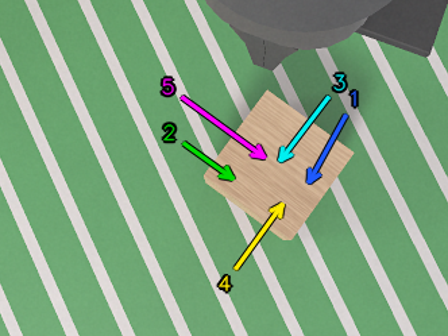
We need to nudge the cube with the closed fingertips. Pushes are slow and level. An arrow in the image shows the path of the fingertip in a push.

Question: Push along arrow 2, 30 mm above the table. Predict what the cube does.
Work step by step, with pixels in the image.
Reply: The push goes from (184, 143) to (232, 178).
In the image, it goes mostly right.
The center of mass is at (275, 168).
The push's line passes below the center of mass.
Pushing right, below the center of mass, turns it counterclockwise.
Answer: It slides, and turns counterclockwise by about 20° (seen from above).
